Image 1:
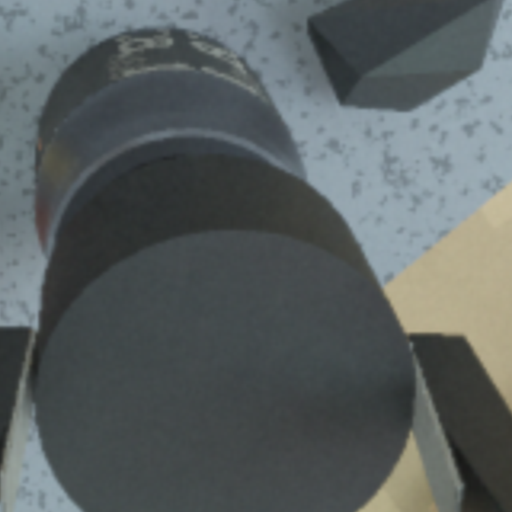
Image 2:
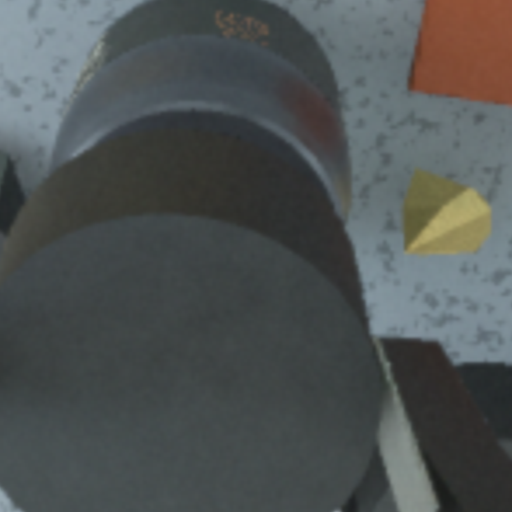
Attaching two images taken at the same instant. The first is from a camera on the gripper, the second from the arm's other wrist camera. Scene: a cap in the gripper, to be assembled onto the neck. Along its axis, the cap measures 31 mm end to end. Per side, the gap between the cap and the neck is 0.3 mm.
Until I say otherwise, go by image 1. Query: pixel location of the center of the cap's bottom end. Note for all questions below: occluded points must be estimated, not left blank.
[204, 308]

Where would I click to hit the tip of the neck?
[184, 261]

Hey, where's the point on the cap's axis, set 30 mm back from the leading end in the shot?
[224, 400]

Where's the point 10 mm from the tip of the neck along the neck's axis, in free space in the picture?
[189, 284]

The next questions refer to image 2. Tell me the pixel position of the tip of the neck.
[191, 245]

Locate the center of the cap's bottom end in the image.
[176, 296]

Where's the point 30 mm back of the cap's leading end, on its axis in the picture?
[168, 398]

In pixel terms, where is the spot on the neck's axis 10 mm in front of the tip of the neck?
[189, 271]

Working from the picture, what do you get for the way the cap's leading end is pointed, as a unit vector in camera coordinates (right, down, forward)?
[0.15, -0.38, 0.91]

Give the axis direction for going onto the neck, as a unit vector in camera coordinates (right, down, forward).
[0.16, -0.38, 0.91]

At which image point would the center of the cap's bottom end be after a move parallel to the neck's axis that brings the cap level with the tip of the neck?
[182, 244]

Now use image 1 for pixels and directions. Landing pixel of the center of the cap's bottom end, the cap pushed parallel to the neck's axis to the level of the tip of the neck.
[192, 261]

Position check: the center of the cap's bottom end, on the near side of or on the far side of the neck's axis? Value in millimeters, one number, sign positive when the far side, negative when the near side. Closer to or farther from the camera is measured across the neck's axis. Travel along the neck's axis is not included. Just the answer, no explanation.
0

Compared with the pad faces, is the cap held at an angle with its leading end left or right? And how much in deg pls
left, 4°

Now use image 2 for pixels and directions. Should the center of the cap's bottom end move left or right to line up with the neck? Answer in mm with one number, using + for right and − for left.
1
